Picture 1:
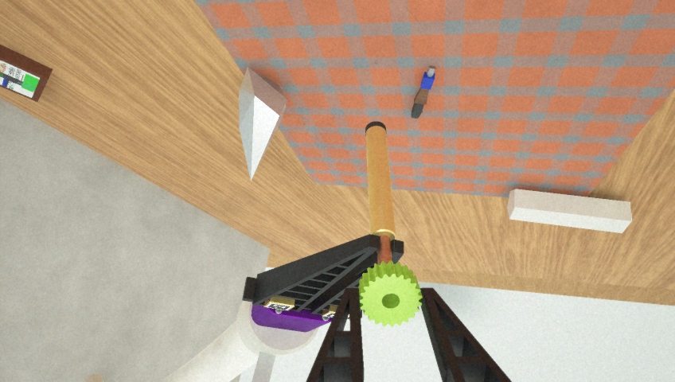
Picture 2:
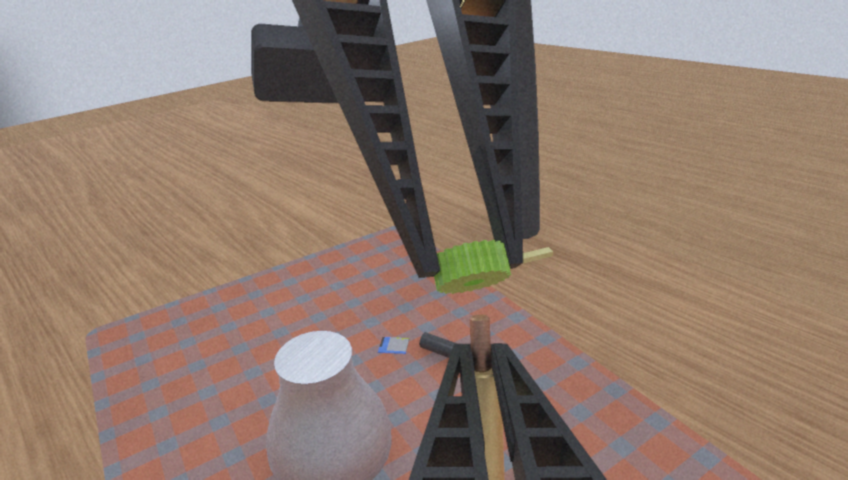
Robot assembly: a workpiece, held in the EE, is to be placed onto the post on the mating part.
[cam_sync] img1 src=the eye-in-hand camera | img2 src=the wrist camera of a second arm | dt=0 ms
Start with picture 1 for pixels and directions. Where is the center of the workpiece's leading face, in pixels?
[388, 286]
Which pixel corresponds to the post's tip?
[385, 270]
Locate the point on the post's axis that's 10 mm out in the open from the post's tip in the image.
[386, 290]
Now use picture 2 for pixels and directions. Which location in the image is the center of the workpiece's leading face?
[473, 282]
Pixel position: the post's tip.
[479, 316]
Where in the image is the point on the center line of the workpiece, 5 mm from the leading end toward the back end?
[470, 267]
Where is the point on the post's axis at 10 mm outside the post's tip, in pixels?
[478, 285]
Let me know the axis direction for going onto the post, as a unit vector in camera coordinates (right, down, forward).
[0.05, 0.99, 0.10]
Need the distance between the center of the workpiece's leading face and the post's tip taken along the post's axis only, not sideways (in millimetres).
10 mm
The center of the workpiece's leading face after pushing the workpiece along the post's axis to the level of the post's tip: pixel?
[475, 314]
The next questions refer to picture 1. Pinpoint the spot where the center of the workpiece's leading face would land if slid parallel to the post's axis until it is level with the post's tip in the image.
[386, 265]
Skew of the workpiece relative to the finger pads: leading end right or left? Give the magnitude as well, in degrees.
0 degrees
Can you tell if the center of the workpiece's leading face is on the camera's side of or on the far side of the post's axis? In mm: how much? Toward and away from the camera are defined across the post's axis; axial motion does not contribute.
camera's side, 3 mm
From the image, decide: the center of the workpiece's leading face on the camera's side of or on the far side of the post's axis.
camera's side
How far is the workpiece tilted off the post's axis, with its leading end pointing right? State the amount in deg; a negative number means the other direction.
-3
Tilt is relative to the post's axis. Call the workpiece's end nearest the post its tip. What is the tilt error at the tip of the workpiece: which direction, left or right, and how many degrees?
Left, 3°
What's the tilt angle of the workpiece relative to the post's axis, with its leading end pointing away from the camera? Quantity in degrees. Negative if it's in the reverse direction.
25
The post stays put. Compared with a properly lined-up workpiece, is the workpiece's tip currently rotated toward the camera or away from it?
The tip is rotated 25° away from the camera.
